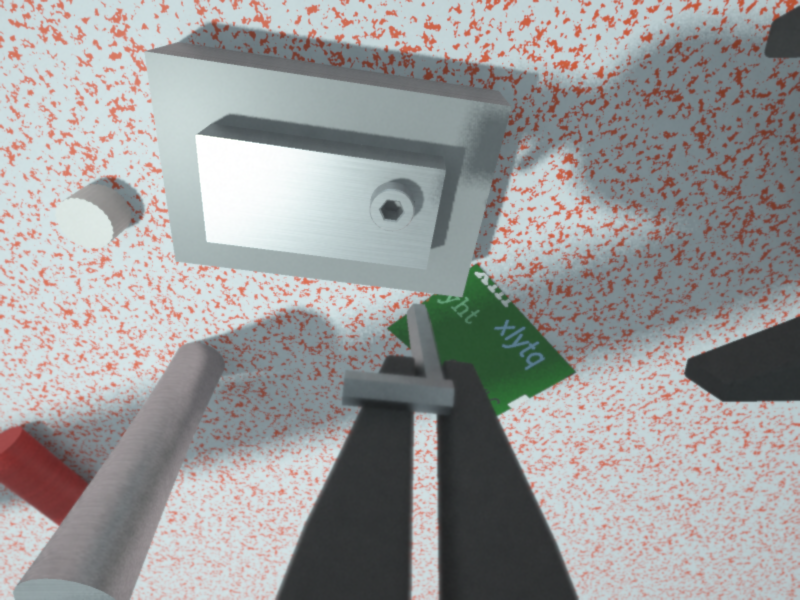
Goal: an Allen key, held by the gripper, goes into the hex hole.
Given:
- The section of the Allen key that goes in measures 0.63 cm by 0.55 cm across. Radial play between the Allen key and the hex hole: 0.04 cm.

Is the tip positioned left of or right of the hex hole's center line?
right

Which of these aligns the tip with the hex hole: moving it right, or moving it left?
left

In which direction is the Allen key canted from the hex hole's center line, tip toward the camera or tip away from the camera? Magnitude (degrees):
away, 16°

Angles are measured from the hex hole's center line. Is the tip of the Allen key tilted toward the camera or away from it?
away

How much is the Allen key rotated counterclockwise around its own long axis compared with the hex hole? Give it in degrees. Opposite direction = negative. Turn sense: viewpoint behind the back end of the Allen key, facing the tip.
+1

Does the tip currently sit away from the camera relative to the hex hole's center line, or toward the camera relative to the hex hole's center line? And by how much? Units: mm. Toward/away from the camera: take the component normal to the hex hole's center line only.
away, 16.3 mm
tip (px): (417, 312)
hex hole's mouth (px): (391, 211)
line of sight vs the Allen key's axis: 19°
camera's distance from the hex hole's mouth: 15.1 cm
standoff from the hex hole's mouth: 31.8 mm
